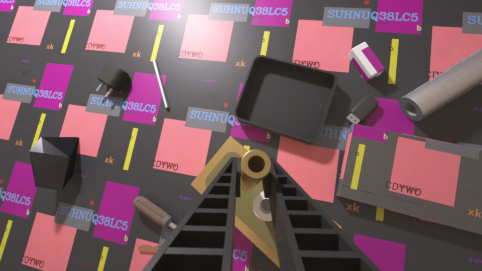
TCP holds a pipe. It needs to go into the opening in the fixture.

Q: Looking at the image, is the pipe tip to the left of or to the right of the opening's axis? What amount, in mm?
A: Left, 17.5 mm
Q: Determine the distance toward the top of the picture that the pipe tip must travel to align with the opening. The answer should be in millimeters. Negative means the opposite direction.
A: -19.7
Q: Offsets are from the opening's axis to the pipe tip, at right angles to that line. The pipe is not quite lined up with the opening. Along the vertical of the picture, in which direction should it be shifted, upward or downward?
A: Downward
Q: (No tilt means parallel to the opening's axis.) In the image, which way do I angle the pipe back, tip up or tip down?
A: Tip up
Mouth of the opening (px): (266, 206)
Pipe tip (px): (247, 184)
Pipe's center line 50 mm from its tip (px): (249, 180)
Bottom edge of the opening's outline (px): (266, 213)
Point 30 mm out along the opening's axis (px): (264, 210)
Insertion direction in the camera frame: [0.17, 0.18, 0.97]
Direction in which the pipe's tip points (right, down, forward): [0.00, 0.27, 0.96]
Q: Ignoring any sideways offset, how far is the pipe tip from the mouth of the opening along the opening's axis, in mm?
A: Unclear from nearly end-on: about 0 to 18 mm. A side view would settle it.
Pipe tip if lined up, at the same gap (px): (266, 207)
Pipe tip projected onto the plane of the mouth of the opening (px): (248, 184)
